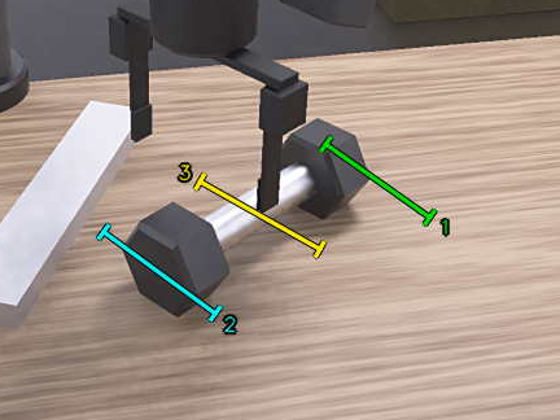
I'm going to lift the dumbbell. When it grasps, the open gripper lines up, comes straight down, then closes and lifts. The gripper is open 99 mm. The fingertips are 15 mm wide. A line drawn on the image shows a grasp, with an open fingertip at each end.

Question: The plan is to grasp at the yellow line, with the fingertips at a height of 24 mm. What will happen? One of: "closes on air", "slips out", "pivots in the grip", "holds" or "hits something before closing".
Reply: holds
